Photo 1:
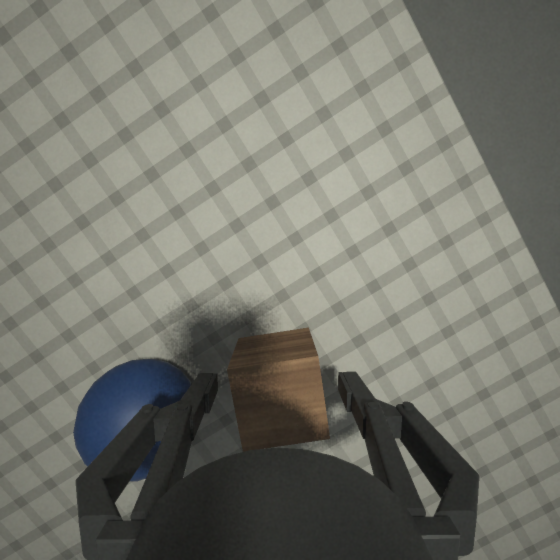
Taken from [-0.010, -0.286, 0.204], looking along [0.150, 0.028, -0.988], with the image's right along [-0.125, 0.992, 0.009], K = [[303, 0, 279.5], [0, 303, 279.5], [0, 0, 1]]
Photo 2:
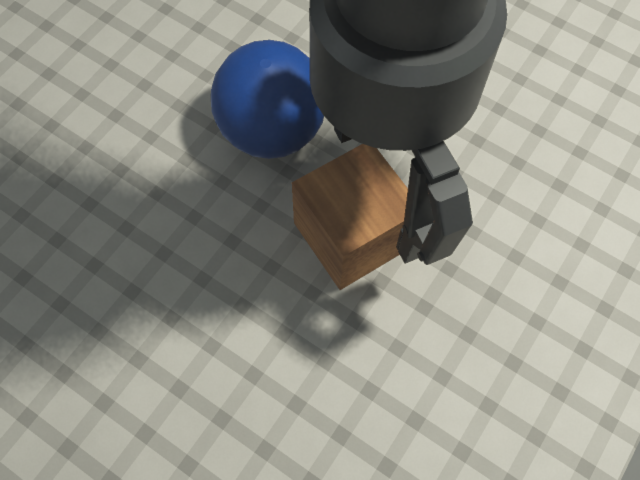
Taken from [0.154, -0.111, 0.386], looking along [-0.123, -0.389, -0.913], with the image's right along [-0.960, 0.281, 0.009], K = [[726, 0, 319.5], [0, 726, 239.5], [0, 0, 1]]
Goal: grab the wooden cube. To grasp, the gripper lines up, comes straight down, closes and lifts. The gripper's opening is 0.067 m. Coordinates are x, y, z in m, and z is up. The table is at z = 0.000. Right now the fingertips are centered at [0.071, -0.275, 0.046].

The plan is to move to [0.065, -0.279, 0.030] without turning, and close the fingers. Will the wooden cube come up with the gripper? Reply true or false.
true

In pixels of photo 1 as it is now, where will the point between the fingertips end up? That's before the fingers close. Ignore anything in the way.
[273, 358]

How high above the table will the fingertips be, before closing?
0.030 m

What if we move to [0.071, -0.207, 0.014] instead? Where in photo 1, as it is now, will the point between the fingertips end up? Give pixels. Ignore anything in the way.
[380, 370]

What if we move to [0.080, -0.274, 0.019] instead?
[277, 374]

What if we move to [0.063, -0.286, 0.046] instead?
[261, 366]

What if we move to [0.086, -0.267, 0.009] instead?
[287, 377]

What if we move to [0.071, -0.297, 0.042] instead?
[239, 374]

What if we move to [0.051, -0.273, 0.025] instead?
[285, 334]

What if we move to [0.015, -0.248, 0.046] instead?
[341, 288]
